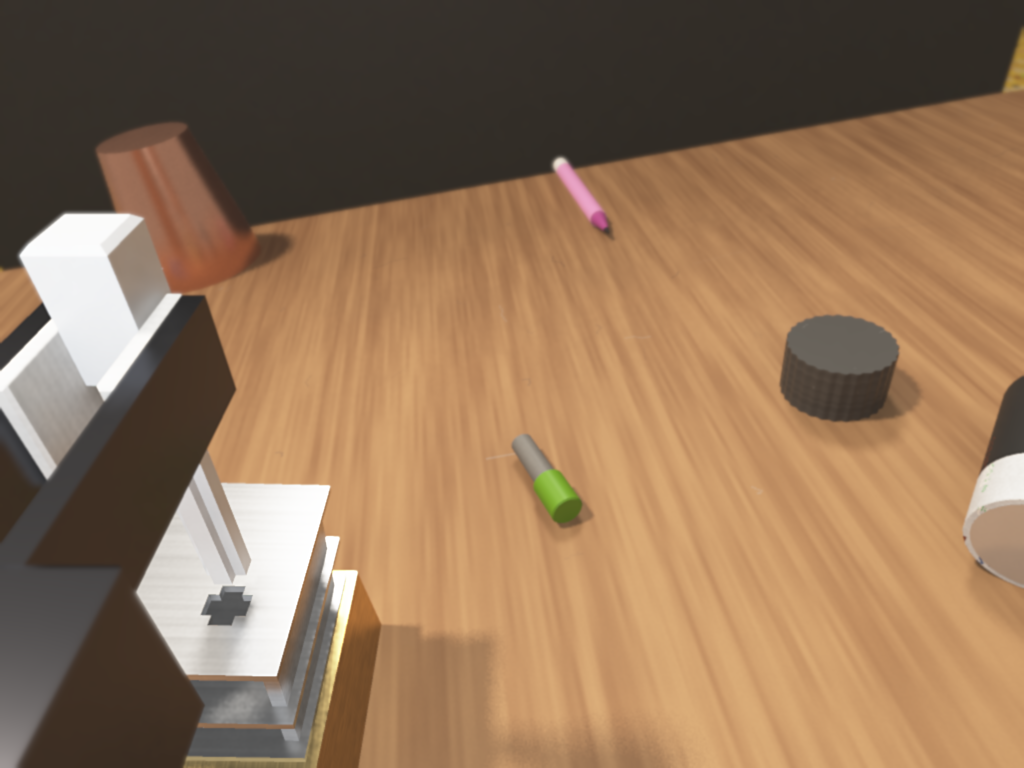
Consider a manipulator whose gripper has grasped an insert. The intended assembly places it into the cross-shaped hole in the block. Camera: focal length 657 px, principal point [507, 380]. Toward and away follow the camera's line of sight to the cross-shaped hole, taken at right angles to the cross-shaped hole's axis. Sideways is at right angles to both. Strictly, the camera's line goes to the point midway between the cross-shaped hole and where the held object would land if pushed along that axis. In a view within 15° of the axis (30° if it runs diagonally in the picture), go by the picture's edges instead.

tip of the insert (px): [230, 568]
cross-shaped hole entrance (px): [226, 605]
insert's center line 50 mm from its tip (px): [141, 366]
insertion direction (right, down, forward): [-0.04, 0.78, 0.62]
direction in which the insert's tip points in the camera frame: [0.00, 0.78, 0.63]
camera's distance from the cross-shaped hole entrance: 14.7 cm
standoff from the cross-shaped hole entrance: 6 mm
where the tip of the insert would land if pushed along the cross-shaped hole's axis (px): [237, 588]
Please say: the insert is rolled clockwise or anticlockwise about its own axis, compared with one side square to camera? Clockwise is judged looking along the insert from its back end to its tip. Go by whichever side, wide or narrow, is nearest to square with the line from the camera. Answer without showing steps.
clockwise
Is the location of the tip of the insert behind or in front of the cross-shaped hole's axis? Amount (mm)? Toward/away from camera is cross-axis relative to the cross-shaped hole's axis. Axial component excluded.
behind, 3 mm
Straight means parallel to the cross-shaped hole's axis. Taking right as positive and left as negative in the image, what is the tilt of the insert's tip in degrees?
2°
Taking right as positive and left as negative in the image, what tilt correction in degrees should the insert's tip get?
-2°
